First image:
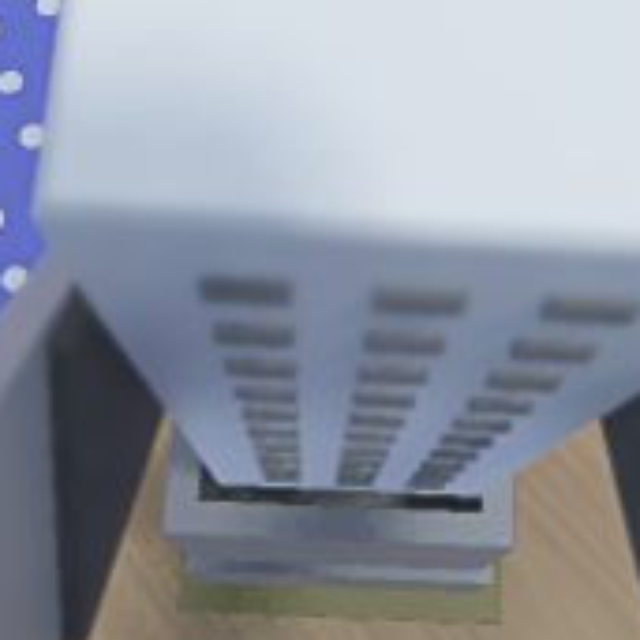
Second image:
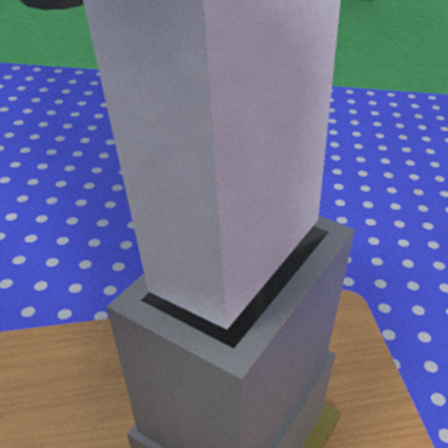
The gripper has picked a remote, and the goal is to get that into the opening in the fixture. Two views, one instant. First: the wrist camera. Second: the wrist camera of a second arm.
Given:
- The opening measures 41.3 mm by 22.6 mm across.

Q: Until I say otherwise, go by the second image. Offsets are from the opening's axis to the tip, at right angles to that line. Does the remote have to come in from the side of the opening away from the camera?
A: No
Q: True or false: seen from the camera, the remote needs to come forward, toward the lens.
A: False
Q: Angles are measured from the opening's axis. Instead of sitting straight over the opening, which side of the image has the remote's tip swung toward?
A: Right
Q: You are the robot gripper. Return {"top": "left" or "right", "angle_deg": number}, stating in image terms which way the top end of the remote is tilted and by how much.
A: {"top": "left", "angle_deg": 2.5}
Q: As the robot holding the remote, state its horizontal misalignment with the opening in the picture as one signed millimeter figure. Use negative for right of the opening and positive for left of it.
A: +0.7 mm
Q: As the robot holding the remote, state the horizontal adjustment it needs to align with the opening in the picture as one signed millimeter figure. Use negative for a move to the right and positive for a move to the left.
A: -0.7 mm
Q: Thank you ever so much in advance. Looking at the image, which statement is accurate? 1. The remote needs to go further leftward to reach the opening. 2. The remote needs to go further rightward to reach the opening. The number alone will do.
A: 2
